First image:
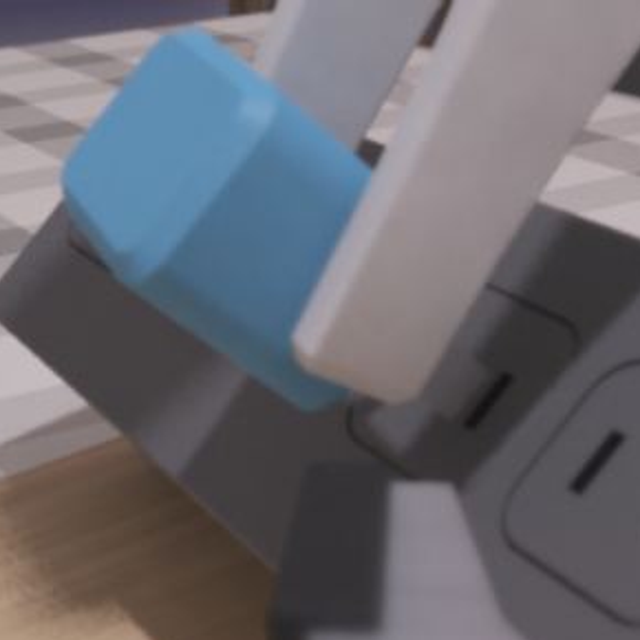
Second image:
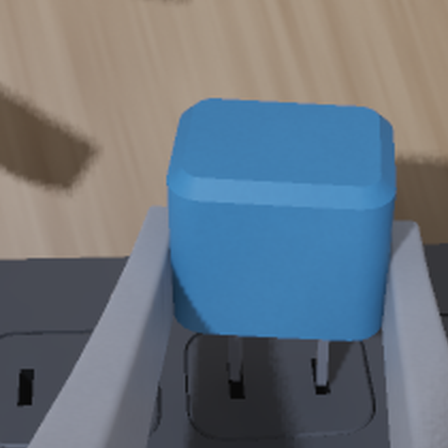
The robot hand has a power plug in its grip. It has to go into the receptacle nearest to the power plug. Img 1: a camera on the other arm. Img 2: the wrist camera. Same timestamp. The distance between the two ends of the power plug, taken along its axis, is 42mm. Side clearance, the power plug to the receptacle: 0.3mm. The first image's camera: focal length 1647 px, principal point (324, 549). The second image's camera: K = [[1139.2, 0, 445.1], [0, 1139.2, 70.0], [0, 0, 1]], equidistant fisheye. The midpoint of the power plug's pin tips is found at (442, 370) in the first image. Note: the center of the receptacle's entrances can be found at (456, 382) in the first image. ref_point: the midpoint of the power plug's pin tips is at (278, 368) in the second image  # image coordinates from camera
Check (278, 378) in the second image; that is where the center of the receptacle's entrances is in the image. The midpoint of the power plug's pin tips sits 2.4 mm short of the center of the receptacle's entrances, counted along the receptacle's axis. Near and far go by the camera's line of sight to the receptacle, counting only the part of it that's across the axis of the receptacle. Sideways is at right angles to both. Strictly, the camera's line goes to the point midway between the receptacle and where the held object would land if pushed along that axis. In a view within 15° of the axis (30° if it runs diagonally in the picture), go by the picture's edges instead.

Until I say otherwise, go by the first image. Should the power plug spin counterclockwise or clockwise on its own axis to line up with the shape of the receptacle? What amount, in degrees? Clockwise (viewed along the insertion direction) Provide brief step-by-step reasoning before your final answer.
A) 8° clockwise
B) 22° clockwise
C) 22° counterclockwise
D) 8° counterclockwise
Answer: Across its tip, its midline runs from (423, 393) to (462, 346)
Matched to the receptacle, that would run from (425, 394) to (460, 345)
So it's rolled about 8° clockwise
=> D
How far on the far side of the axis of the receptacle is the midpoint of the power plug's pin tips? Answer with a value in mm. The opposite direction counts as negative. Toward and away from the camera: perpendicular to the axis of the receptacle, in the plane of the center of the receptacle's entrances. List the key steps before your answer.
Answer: The first image: tip at (442, 370), receptacle at (456, 382)
The second image: tip at (278, 368), receptacle at (278, 378)
Let g be the gap along the axis, d the offset away from the first image's camera, and s the offset downward in the first image
s ≈ 0.0 mm
In the first image it looks 1.9 mm out along the axis: 0.81 g + 0.59 d = 1.9
In the second image it looks 0.0 mm across the axis (right is positive): 1.0 d + 0.02 s = 0.0
Solving: g = 2.3 mm, d = 0.0 mm
=> 0.0
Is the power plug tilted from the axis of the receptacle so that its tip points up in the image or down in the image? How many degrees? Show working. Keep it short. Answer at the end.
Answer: Tip at (442, 370)
30 mm back along its center line: (237, 209)
If it were straight, that would be at (249, 193)
The difference has a component of 19.6 px down in the image
At about 10.76 px/mm, that's 19.6 / 10.76 = 1.8 mm
Its back end leans asin(1.8 / 30) = 3° that way, so its tip points up in the image
=> 3° up
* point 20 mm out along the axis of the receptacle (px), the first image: (334, 271)
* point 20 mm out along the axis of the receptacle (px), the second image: (280, 286)
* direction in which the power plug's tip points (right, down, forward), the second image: [-0.11, 0.85, 0.52]
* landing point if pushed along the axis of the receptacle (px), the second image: (278, 378)
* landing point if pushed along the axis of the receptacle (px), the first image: (456, 382)
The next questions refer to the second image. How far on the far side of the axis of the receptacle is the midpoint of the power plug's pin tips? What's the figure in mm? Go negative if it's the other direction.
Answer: 0.0
